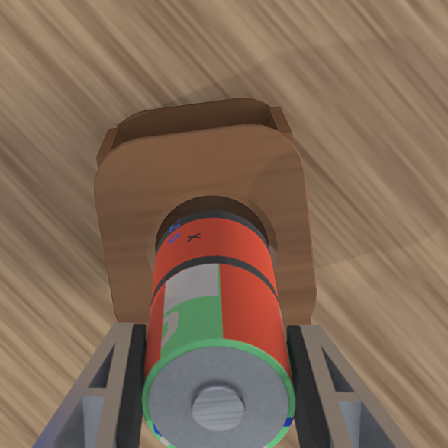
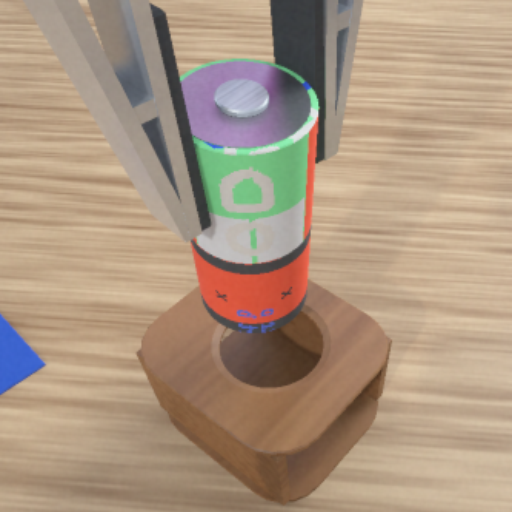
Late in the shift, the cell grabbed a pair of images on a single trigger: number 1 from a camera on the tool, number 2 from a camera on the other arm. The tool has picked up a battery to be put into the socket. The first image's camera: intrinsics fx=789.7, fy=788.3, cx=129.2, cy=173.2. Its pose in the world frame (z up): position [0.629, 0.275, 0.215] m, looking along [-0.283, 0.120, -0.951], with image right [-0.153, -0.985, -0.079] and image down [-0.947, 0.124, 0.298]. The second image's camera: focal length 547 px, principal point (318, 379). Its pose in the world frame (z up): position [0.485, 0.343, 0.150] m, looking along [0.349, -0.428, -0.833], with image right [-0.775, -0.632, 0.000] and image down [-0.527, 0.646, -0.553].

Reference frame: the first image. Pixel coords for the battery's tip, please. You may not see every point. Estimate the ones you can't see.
(212, 261)
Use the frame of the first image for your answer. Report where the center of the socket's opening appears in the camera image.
(211, 250)
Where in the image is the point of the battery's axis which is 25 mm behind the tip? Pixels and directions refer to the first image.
(214, 322)
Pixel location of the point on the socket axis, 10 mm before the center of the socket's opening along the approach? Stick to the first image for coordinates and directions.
(212, 266)
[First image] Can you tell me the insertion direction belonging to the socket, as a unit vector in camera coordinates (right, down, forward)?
[0.08, -0.30, 0.95]
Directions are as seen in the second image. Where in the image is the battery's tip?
(254, 290)
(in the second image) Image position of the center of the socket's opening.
(271, 342)
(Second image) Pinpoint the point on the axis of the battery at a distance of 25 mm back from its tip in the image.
(249, 214)
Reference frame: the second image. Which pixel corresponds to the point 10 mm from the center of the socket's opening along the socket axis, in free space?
(268, 318)
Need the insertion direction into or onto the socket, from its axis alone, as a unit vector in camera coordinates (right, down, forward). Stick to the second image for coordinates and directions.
[0.00, 0.55, 0.83]
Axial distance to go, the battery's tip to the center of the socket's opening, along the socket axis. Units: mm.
17 mm
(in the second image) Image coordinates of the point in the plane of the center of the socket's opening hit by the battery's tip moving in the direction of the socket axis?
(260, 333)
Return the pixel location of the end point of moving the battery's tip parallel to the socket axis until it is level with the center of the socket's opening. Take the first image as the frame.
(211, 233)
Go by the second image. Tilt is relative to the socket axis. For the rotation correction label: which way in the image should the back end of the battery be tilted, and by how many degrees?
Left, 3°
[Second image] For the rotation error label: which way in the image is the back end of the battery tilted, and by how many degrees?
Right, 3°
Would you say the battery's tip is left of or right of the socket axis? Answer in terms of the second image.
left
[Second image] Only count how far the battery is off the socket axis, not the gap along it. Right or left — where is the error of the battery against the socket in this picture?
Left
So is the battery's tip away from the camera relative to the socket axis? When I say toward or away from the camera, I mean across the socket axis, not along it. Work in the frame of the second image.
yes
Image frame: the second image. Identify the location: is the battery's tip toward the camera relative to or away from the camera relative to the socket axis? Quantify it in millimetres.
4 mm away
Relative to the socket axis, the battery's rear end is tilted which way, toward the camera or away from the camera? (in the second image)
toward
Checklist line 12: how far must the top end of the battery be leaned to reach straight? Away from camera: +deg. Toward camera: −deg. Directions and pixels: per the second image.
4°
